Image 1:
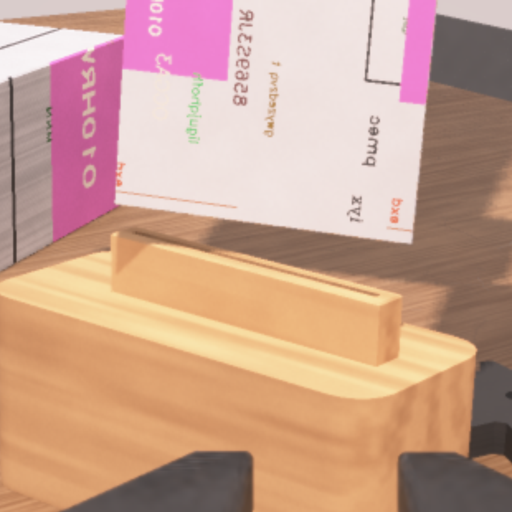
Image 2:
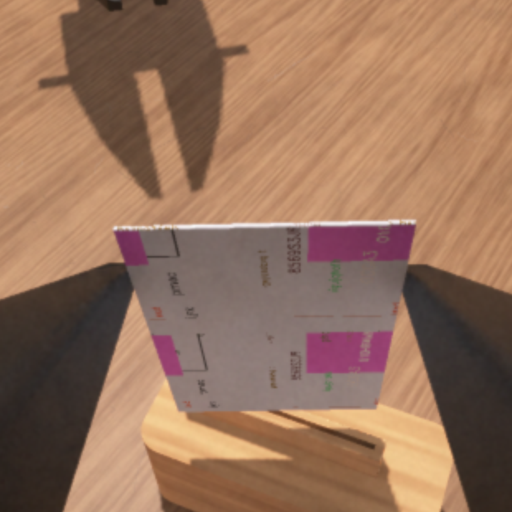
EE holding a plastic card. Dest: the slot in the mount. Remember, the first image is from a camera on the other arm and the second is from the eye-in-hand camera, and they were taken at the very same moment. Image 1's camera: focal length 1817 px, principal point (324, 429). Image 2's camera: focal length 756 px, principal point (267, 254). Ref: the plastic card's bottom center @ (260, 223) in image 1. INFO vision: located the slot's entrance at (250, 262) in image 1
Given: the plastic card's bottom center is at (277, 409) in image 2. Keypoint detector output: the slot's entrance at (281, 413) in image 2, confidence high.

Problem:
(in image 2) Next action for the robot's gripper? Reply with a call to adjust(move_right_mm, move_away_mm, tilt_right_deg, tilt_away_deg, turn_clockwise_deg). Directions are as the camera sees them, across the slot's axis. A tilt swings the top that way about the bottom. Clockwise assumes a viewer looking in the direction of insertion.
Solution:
adjust(1.1, 2.0, 1, 5, 22)
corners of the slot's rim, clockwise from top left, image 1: (133, 233), (139, 231), (378, 293), (372, 295)
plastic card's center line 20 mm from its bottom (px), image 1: (270, 109)
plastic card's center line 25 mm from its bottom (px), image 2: (274, 370)
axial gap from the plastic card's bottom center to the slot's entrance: 7 mm
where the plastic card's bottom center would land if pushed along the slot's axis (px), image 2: (277, 420)
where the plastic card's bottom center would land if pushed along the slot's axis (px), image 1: (259, 260)
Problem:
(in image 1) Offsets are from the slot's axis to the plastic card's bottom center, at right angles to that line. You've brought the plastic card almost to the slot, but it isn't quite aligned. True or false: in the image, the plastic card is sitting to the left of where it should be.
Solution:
False
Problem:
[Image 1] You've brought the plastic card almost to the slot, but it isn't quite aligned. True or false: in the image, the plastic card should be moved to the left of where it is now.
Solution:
True
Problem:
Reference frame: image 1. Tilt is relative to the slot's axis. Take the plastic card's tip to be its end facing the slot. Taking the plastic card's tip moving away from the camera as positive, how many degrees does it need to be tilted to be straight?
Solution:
5°
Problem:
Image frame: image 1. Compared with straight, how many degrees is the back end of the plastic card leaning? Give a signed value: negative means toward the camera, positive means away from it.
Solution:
+5°
